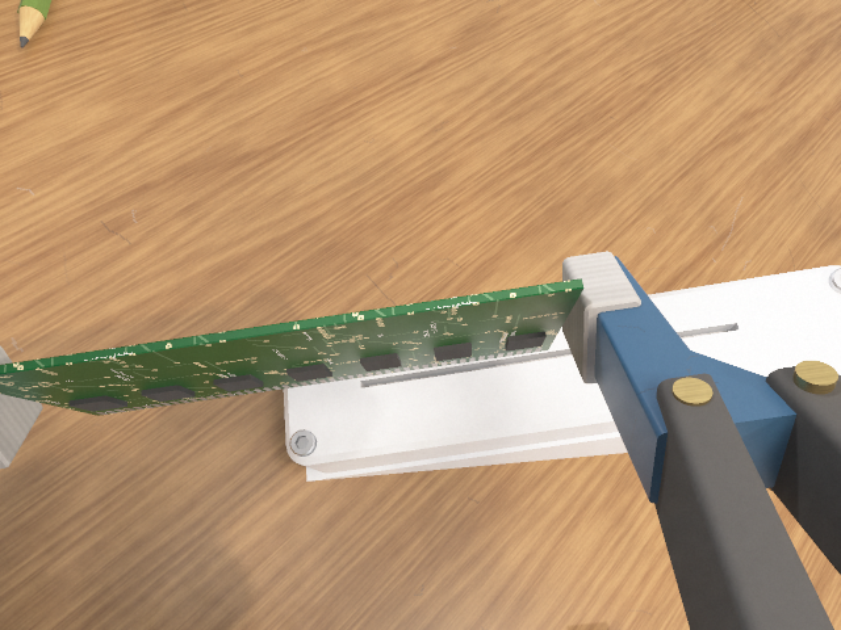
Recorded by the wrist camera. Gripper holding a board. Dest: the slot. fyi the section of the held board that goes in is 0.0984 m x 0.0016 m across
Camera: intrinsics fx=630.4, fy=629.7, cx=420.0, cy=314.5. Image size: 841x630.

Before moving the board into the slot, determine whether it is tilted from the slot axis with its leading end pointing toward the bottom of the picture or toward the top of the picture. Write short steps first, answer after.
Leading end at (321, 379)
30 mm back along its center line: (283, 348)
If it were straight, that would be at (273, 339)
The difference has a component of 9.7 px toward the bottom of the picture
At about 5.61 px/mm, that's 9.7 / 5.61 = 1.7 mm
Its rear end leans asin(1.7 / 30) = 3° that way, so its leading end points toward the top of the picture
=> Up
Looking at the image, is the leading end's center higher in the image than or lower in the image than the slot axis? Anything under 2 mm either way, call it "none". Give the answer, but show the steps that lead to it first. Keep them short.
Leading end at (321, 379), slot at (545, 356)
Gap along the axis ≈ 32.6 mm
Pushed straight in, it lands at (355, 408)
Its miss has a component of 47.0 px toward the bottom of the picture
Scale that way ≈ 3.72 px/mm
Offset = 47.0 / 3.72 = 12.6 mm
=> Lower
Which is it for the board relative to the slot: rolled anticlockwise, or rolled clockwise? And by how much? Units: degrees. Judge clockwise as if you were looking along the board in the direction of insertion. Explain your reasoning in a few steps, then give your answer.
Across its leading end, its midline runs from (110, 410) to (535, 348)
Matched to the slot, that would run from (110, 409) to (535, 349)
So it's rolled about 0°
=> 0°
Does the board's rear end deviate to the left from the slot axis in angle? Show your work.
Leading end at (321, 379)
30 mm back along its center line: (283, 348)
If it were straight, that would be at (273, 339)
The difference has a component of 10.6 px to the right
At about 5.64 px/mm, that's 10.6 / 5.64 = 1.9 mm
Its rear end leans asin(1.9 / 30) = 4° that way, so its leading end points to the left
=> No
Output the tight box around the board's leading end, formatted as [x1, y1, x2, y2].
[110, 345, 536, 414]
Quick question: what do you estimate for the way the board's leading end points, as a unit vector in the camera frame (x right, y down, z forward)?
[0.07, 0.28, 0.96]
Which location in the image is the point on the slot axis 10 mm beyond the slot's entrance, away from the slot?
(547, 345)
